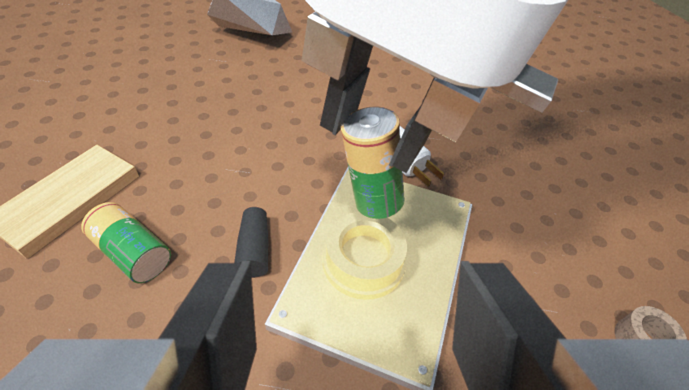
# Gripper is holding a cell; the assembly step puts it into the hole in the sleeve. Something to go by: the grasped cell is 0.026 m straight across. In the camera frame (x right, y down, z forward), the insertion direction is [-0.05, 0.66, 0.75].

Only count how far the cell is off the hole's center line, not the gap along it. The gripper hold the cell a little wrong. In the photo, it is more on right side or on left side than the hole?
Right side
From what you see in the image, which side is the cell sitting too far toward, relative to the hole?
The right
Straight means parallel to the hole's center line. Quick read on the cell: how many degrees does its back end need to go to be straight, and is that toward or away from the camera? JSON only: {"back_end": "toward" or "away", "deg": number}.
{"back_end": "toward", "deg": 2}
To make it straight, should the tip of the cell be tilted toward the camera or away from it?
The tip should be tilted 2° away from the camera.
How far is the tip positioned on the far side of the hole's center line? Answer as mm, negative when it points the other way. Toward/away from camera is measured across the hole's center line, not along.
+8.4
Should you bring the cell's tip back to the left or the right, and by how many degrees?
The left, 12°
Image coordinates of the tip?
[379, 200]
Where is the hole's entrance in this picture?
[366, 243]
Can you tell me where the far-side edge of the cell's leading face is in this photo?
[382, 183]
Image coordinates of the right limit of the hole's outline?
[391, 247]
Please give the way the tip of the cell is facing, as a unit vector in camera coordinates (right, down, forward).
[0.16, 0.71, 0.69]
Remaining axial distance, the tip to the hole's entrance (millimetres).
28.5 mm
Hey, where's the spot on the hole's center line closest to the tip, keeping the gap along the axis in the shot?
[372, 212]
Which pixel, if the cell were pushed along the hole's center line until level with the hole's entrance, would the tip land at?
[373, 232]
